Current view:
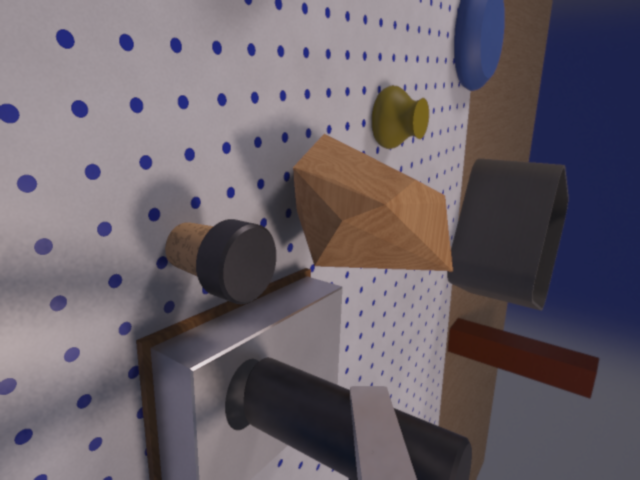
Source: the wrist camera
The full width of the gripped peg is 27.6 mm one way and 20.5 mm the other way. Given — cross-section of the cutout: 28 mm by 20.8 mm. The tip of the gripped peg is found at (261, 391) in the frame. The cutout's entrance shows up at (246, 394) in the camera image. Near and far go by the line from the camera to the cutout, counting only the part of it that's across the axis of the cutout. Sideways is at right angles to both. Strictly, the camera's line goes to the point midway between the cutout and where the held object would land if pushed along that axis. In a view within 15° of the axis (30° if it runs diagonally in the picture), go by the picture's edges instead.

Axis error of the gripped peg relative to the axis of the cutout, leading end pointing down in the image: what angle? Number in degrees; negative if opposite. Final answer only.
1

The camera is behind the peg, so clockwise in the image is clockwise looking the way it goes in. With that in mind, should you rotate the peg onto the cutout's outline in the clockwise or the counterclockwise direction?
Rotate it in the clockwise direction.

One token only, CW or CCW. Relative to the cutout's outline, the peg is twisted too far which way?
CCW

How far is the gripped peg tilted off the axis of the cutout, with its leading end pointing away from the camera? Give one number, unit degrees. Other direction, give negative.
1

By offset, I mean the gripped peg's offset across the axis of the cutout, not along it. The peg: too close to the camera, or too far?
Too far

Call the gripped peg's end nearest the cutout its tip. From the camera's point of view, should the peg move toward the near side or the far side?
Toward the near side.

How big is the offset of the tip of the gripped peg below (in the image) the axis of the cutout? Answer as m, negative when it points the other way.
-0.003

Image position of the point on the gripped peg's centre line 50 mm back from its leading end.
(383, 448)

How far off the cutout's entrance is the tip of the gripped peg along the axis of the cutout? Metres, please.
0.003 m
